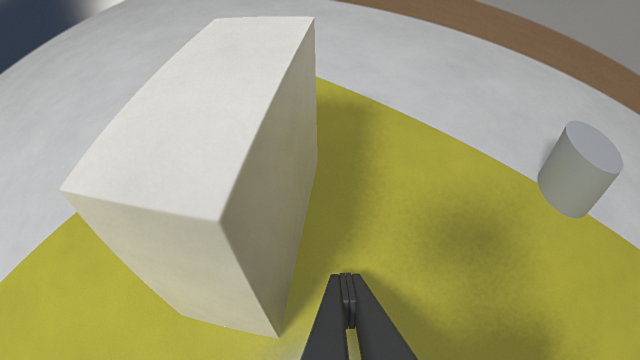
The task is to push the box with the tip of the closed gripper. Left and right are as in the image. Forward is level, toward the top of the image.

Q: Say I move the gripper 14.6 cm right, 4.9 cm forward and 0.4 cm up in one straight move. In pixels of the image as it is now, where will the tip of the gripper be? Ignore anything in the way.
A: [562, 190]

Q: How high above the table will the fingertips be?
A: 1.0 cm

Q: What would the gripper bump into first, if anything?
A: The cylinder
